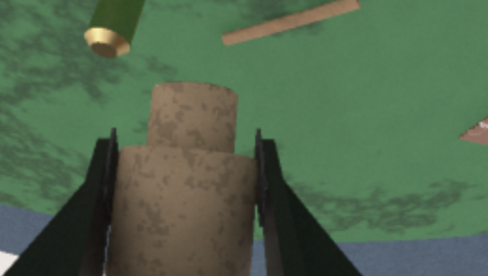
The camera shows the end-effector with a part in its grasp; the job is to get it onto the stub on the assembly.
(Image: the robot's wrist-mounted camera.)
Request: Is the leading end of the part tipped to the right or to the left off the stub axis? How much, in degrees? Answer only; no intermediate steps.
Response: left, 8.7 deg
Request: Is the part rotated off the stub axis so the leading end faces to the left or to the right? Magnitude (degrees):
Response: left, 8.7 deg
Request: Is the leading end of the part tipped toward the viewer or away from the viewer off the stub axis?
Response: toward
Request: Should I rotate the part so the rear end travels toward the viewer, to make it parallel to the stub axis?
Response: yes
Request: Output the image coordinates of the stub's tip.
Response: x=104, y=50
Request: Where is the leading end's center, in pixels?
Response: x=195, y=92
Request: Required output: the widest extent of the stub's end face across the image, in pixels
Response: 28 px
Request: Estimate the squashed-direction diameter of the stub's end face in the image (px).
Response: 14 px
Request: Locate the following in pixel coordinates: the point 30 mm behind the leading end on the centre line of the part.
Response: x=180, y=246
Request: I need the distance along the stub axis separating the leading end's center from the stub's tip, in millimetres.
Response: 4 mm
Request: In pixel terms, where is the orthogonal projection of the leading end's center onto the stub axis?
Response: x=97, y=67
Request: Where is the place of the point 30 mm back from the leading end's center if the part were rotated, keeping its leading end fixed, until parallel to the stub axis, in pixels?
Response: x=160, y=238
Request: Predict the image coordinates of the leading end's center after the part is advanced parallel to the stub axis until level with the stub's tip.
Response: x=199, y=73
